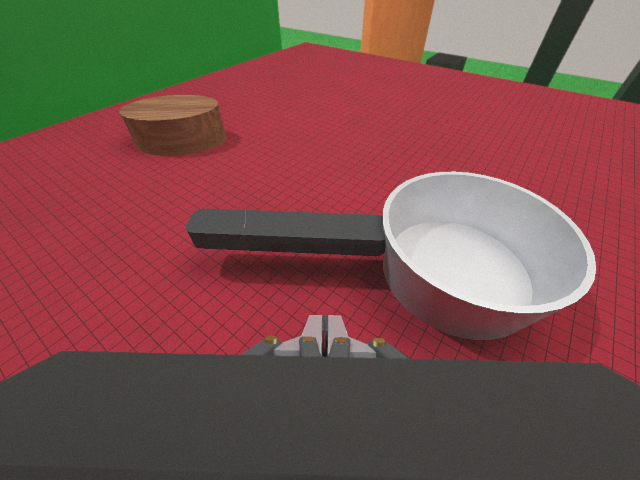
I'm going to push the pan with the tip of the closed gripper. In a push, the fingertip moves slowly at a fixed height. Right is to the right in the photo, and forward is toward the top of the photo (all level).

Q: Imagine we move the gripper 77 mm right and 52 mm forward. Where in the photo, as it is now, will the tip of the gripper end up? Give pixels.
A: (442, 259)

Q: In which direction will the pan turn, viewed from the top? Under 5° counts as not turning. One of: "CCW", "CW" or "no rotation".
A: no rotation
